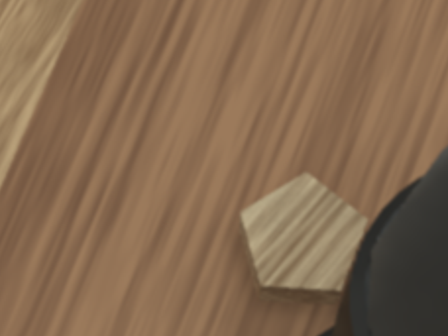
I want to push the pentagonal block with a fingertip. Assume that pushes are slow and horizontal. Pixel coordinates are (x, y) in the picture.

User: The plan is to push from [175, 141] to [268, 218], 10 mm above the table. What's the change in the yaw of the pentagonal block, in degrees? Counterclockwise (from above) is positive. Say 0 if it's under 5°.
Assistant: 0
